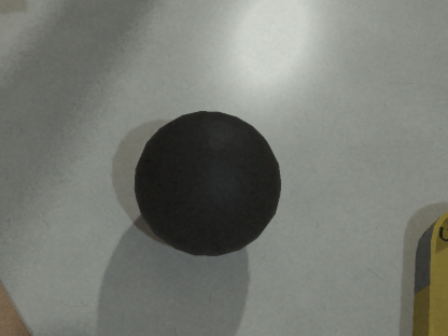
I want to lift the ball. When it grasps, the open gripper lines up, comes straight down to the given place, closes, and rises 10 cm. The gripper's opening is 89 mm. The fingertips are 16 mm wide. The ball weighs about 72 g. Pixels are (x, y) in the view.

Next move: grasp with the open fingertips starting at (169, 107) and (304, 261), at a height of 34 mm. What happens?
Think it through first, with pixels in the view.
Way in: clear.
The fingers overlap it by 27 mm from their tips.
Width at the pads: 59 mm
Once gripped, the pads press on it about 10° from head-on.
Weight: about 72 g
Center of mass: (206, 183), 9 mm horizontally from the middle of where it's gripped
The pads can hold that.
Answer: It's held firmly, and lifts cleanly.
